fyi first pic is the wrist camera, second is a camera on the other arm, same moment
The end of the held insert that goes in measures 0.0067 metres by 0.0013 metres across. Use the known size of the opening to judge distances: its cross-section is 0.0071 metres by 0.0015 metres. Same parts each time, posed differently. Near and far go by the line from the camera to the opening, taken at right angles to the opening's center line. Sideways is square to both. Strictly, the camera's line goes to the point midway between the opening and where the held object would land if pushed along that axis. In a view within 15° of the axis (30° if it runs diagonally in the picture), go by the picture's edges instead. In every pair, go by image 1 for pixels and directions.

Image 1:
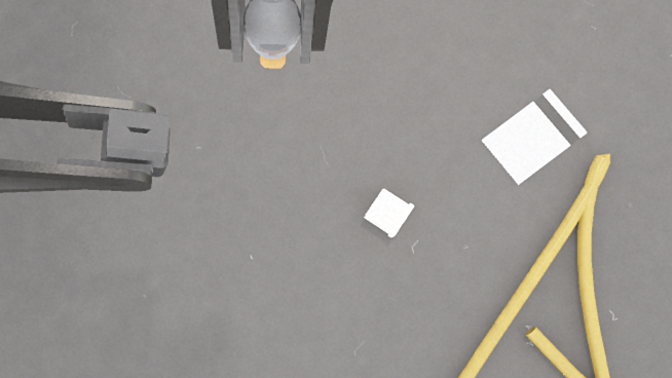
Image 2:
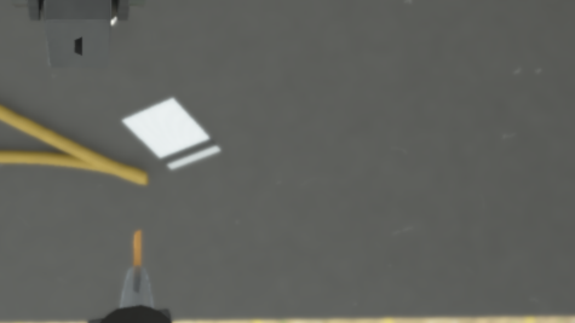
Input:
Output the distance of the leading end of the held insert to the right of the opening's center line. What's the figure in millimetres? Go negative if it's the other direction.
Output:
26.5

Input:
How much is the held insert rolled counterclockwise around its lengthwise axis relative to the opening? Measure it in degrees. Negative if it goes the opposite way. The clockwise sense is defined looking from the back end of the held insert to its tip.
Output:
0

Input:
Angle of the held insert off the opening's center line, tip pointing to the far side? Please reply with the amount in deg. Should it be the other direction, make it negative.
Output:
8

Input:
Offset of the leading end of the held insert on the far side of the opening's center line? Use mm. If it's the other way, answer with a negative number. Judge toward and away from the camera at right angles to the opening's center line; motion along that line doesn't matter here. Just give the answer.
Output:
22.7

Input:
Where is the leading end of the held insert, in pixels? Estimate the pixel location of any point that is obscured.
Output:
(272, 65)

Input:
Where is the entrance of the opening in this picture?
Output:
(138, 130)

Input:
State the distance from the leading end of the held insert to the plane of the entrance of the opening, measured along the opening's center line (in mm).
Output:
28.1

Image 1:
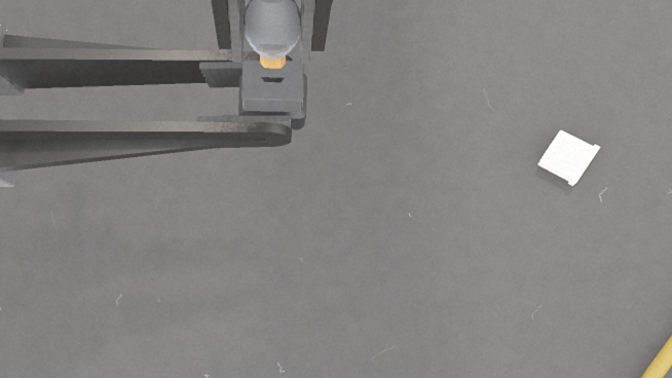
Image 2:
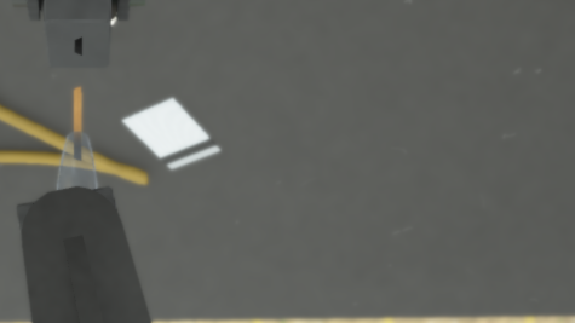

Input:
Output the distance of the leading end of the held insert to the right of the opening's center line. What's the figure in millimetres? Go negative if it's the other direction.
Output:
0.0

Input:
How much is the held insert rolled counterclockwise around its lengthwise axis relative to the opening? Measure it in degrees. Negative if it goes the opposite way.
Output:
0

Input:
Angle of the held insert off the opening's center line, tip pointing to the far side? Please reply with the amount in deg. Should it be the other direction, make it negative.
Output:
0

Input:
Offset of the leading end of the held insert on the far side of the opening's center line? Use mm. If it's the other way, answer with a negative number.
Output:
0.0

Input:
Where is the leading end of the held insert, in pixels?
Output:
(272, 65)

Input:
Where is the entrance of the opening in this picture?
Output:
(272, 79)

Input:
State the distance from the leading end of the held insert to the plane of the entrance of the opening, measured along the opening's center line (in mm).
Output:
9.6

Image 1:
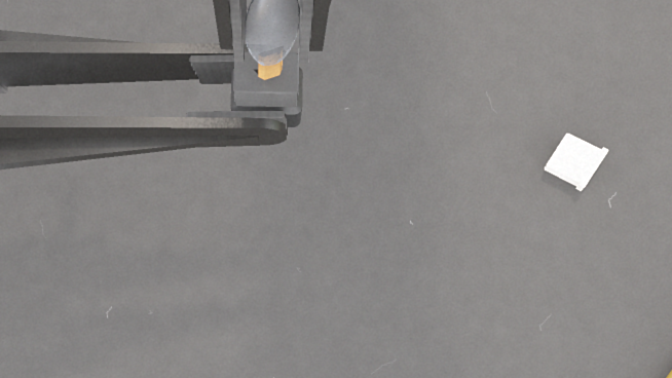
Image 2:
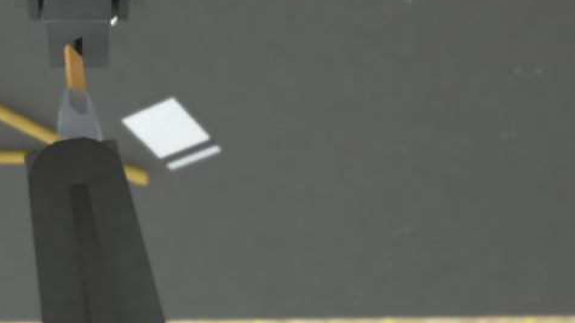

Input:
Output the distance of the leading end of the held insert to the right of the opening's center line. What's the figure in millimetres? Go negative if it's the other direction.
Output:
1.3

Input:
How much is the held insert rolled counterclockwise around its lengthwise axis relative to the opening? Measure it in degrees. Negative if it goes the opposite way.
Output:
22

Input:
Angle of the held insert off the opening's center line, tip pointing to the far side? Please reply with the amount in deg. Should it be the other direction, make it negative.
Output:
-5

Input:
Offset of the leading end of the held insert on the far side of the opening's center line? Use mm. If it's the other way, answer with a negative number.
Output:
-1.2

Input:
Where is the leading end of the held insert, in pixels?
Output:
(271, 75)

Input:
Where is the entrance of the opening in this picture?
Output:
(266, 72)

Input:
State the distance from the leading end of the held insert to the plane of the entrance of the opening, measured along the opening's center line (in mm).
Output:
0.3

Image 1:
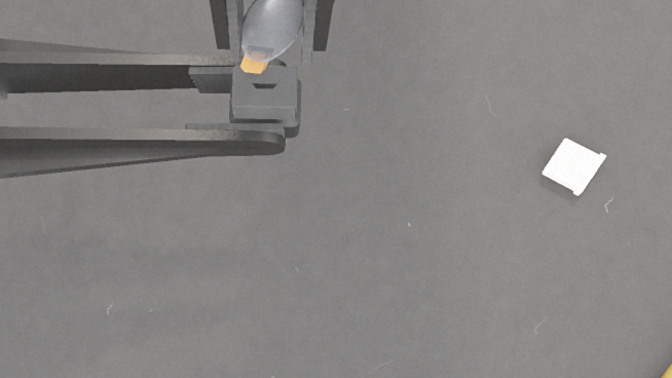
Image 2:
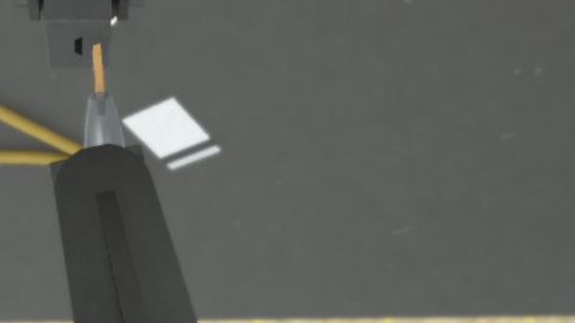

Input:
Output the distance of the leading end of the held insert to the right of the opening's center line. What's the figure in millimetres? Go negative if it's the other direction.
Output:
-3.1

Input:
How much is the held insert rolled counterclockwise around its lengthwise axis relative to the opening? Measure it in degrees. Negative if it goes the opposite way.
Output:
0

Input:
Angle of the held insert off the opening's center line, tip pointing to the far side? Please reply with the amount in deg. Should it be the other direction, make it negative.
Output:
-3

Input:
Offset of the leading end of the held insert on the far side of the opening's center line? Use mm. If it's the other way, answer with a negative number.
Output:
3.6

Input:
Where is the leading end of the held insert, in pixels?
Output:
(252, 70)

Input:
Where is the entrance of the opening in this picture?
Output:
(264, 86)

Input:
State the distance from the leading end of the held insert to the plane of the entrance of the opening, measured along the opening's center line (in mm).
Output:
2.3

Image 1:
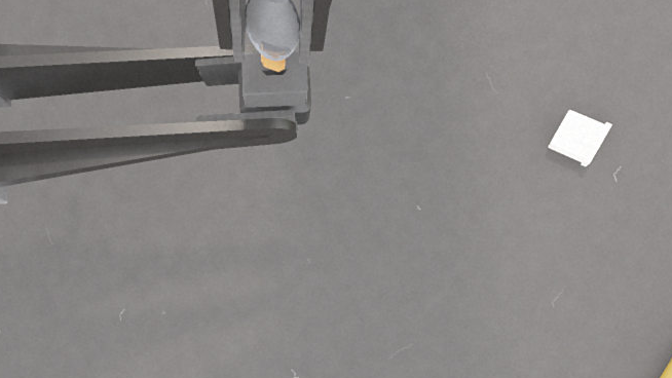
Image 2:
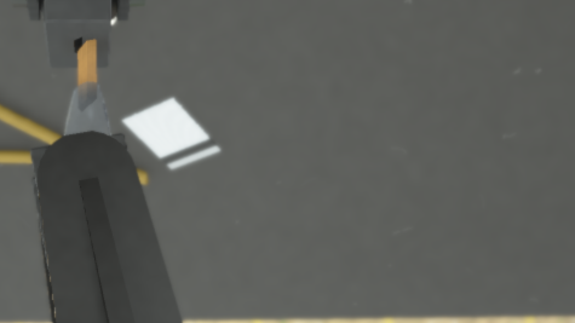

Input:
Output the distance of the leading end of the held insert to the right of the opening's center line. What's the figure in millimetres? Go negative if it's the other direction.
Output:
-0.7

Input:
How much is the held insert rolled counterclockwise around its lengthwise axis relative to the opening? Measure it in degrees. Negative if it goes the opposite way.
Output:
-23

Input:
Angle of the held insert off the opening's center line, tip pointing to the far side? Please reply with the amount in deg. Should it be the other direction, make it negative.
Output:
-1

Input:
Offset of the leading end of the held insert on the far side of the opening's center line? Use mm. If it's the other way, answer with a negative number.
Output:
1.3

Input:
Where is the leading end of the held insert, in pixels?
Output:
(272, 67)

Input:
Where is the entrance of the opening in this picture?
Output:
(274, 72)

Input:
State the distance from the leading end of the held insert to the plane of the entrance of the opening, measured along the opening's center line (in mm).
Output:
0.3

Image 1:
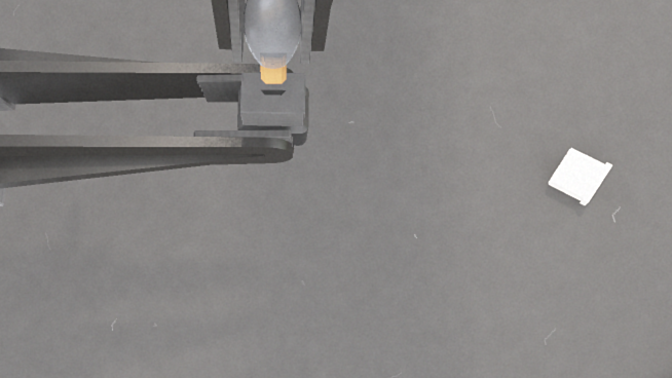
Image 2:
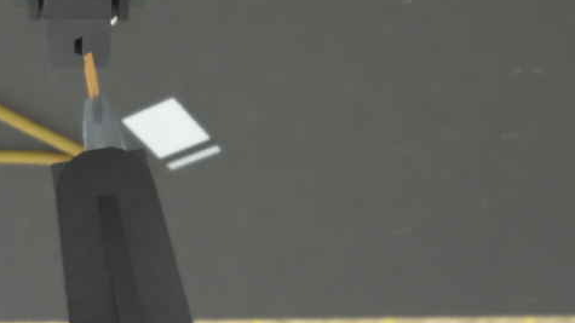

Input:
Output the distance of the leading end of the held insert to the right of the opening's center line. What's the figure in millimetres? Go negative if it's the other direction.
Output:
0.1

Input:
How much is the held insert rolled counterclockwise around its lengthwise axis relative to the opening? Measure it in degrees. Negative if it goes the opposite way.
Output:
0

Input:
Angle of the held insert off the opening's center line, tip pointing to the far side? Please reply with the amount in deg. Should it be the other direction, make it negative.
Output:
-10

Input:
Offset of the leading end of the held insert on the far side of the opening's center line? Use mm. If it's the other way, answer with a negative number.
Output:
1.8

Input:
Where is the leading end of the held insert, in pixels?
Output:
(273, 81)

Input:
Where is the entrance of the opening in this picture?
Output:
(273, 92)

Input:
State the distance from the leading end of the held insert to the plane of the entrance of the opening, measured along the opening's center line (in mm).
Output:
3.0
